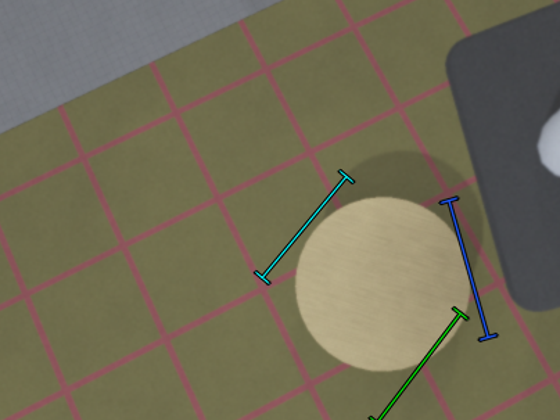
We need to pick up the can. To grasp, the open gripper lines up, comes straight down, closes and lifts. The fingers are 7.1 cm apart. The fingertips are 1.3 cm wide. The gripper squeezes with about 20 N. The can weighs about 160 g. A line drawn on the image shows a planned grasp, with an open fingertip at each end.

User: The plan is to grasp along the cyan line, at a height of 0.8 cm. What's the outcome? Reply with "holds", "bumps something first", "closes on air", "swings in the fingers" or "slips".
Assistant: closes on air
